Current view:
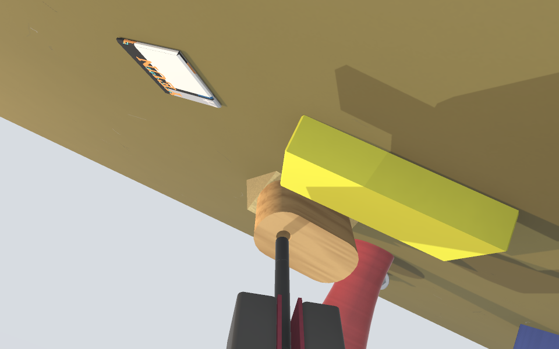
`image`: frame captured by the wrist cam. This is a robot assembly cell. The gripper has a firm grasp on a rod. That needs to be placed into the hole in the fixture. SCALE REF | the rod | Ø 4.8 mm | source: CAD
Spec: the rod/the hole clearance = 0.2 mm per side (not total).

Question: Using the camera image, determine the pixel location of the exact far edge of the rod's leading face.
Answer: (282, 245)

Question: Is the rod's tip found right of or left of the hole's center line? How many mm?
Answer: Left, 0.6 mm

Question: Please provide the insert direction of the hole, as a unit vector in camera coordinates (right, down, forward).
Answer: [0.01, -0.49, 0.87]

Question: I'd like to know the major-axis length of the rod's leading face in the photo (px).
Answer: 11 px

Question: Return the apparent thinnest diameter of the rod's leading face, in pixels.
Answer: 9 px

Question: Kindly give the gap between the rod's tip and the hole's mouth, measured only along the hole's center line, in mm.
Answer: 3.3 mm

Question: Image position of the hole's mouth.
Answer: (283, 236)

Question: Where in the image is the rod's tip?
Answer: (282, 241)

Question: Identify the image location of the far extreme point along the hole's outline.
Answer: (283, 242)

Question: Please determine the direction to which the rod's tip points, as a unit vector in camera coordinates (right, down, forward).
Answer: [0.01, -0.49, 0.87]

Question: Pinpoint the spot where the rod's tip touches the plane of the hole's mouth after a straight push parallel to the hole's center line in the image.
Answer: (282, 235)

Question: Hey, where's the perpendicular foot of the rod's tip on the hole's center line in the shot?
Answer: (283, 242)

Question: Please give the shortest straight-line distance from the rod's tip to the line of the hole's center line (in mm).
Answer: 0.7 mm
